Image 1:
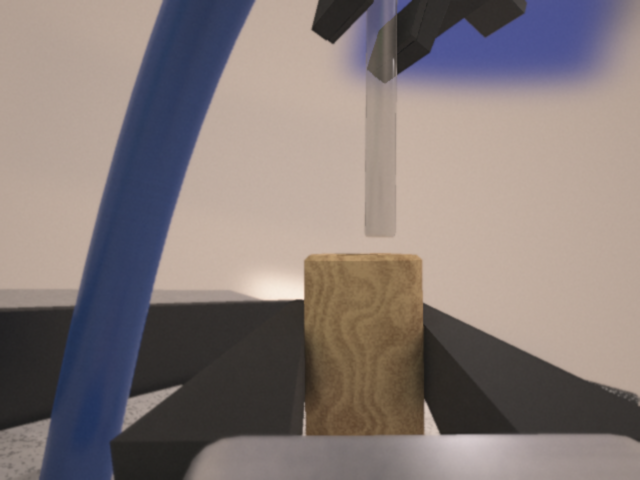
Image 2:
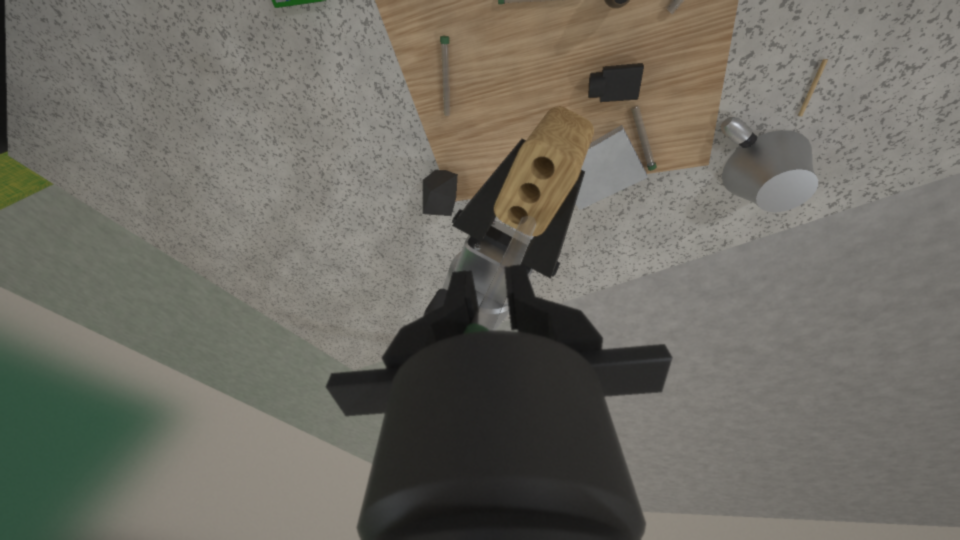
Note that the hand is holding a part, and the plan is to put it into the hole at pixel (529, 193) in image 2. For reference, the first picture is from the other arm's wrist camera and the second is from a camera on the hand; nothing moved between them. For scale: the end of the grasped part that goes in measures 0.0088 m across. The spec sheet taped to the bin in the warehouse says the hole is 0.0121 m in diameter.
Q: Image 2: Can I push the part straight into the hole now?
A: No. Shift the part 7.0 mm to the left and 13.1 mm toward the viewer. Then guide it straight in.

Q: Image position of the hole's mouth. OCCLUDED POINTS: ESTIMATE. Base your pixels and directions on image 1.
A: (351, 254)

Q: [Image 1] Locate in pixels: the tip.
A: (379, 236)

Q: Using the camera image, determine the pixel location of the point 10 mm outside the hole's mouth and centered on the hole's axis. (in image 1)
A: (350, 223)

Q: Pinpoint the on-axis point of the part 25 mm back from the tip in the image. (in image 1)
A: (380, 150)

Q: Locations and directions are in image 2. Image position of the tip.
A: (528, 222)

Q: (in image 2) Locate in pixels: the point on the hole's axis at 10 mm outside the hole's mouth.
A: (524, 202)

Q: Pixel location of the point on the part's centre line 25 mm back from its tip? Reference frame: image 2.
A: (517, 248)

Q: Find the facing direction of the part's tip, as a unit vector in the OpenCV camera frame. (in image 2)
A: [0.33, -0.62, 0.71]

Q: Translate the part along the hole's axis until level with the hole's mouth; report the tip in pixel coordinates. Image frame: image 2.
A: (531, 217)

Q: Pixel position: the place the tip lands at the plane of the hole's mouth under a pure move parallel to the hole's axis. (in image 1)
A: (380, 254)
